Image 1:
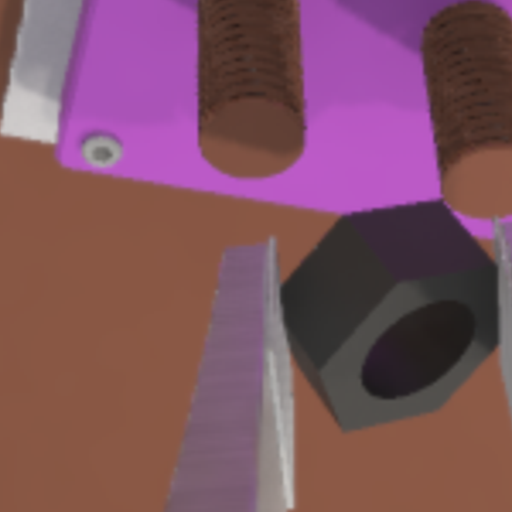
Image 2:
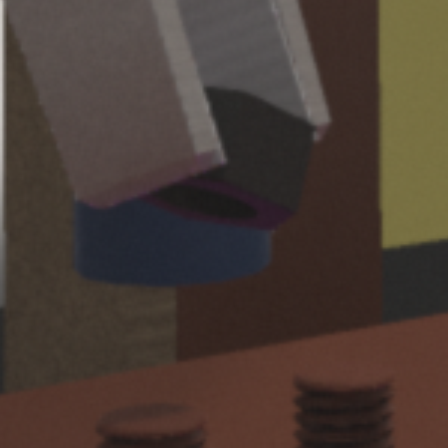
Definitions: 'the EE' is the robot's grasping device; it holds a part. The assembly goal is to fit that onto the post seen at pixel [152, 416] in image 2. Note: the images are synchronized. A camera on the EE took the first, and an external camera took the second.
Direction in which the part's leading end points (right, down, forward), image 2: [-0.20, 0.89, -0.42]

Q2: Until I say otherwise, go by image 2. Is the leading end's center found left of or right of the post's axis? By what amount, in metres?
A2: 0.006 m right

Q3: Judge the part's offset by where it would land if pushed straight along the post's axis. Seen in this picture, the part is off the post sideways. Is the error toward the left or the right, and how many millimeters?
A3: Toward the right, 6 mm
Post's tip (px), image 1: [252, 143]
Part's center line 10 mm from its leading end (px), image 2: [224, 115]
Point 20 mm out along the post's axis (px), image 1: [256, 282]
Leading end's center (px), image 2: [202, 201]
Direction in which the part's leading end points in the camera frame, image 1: [-0.47, -0.63, 0.62]

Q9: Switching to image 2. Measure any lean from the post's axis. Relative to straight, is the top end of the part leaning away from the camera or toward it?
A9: It leans 21.5 degrees away from the camera.
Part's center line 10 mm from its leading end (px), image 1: [417, 349]
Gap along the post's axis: 0.021 m
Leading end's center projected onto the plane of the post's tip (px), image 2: [204, 393]
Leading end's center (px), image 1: [365, 280]
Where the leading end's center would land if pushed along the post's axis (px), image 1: [352, 133]

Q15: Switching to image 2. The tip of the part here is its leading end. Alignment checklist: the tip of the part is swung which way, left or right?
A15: left

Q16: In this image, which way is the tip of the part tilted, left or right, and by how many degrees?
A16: Left, 14.5 degrees

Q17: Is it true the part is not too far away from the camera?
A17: No

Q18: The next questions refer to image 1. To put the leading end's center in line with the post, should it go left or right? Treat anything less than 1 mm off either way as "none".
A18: Left

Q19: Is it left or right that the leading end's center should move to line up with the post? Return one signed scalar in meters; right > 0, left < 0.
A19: -0.011
